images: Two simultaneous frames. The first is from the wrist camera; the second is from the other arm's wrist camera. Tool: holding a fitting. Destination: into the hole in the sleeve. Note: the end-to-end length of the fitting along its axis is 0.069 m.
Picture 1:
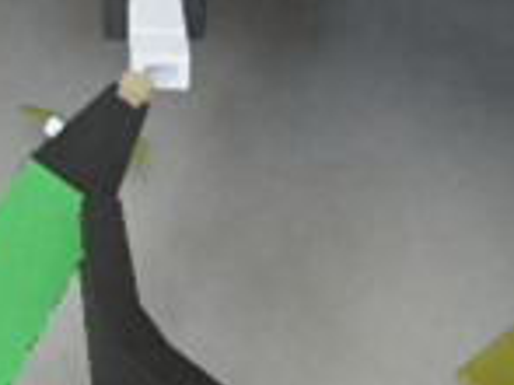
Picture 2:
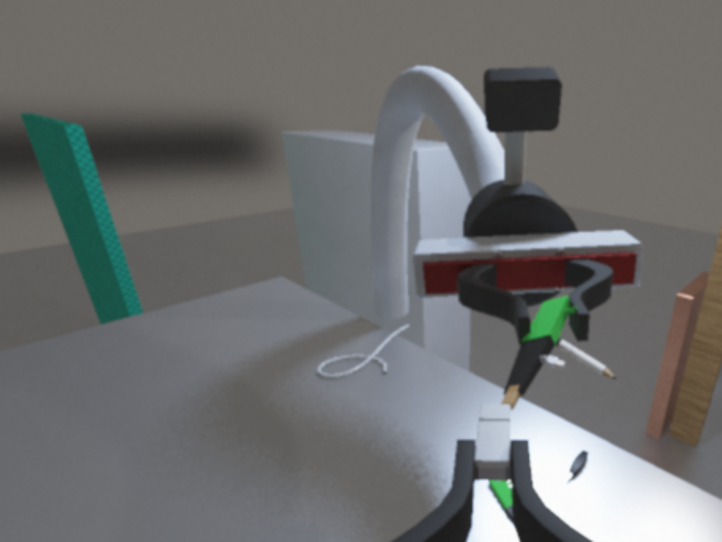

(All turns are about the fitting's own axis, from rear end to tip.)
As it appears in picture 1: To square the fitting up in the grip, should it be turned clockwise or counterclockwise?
counterclockwise
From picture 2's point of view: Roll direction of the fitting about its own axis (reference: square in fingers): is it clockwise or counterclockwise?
counterclockwise
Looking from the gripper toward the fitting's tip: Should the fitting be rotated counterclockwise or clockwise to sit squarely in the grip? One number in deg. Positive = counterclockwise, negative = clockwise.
27
